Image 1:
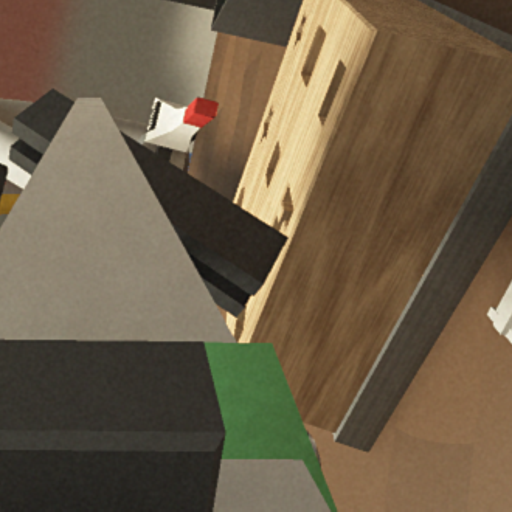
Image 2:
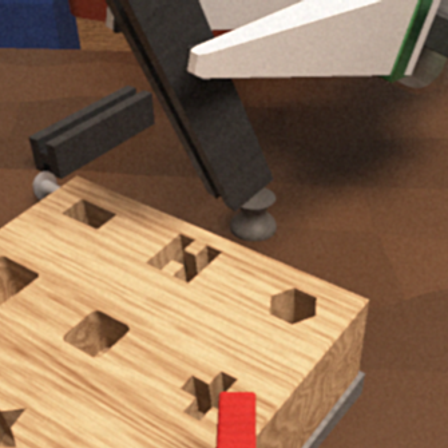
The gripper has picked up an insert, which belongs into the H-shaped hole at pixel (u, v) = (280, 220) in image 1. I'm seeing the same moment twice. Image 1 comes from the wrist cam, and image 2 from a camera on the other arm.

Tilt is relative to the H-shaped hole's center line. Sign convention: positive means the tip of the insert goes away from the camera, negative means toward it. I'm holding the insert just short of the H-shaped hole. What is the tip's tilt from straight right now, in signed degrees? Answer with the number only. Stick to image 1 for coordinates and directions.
-8
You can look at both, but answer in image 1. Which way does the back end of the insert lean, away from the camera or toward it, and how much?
Away from the camera, 8 degrees.
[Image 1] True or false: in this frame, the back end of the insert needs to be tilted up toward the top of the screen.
False
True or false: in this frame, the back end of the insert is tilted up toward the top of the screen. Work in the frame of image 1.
True
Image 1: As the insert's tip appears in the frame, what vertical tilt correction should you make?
Tip tilted up
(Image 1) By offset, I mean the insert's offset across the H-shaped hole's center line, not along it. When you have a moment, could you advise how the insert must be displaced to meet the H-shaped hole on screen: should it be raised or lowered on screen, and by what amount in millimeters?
Raised, 15 mm
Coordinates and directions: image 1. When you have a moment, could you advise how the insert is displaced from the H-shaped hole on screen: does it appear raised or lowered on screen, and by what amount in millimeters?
Lowered, 15 mm
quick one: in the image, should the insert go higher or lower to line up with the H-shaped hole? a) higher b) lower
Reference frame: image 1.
a
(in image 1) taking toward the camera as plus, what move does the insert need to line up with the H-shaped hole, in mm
-27 mm
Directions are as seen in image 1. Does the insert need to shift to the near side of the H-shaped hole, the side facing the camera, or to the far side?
far
